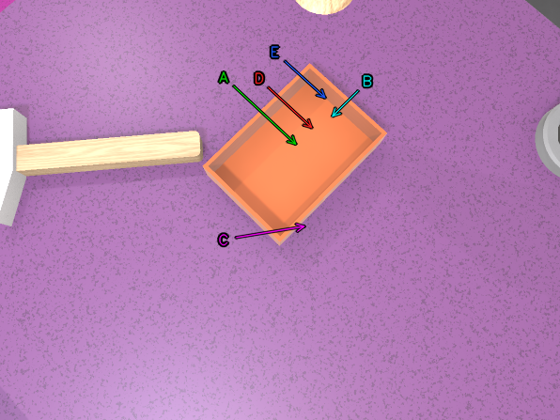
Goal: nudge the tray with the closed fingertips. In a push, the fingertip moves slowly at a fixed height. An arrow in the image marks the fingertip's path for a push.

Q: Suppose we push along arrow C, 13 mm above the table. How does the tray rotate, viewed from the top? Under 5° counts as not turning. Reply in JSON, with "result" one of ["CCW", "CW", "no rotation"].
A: {"result": "CCW"}
